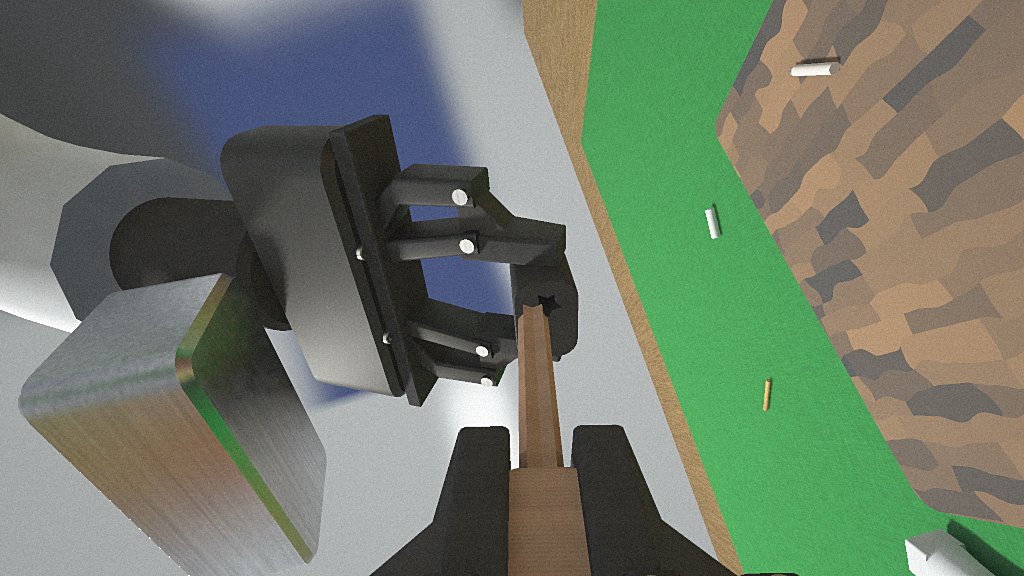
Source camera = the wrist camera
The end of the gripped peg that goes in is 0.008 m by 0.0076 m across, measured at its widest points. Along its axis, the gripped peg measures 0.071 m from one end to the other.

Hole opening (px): x=547, y=304
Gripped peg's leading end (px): x=532, y=314
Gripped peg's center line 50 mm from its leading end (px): x=543, y=490
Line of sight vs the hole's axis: 35.7°
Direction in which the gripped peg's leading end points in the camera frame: [0.00, -0.54, 0.84]
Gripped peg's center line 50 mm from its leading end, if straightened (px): x=560, y=492
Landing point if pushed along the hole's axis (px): x=529, y=296
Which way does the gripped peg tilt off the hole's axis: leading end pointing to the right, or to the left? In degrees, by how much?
Right, 3.2°
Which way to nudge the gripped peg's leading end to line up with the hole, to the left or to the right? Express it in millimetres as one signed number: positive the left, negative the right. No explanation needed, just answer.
-4
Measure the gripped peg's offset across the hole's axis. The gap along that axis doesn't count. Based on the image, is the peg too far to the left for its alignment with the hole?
Yes
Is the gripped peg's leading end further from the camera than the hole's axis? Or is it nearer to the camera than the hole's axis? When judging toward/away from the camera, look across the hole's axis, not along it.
Nearer
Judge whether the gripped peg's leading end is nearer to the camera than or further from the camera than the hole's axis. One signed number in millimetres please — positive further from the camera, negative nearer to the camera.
-4
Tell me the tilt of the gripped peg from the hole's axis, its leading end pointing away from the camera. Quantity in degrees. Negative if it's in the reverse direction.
1.3
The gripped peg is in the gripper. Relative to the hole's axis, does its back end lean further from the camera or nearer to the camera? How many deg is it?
Nearer, 1.3°
